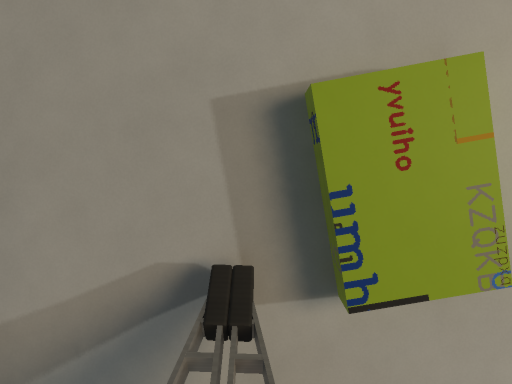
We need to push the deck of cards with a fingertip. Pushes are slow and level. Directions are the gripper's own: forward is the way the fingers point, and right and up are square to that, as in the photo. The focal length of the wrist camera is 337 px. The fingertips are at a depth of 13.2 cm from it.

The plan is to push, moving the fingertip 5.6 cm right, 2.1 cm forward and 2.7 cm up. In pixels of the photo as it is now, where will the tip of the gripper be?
(382, 190)

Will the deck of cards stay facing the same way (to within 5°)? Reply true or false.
true
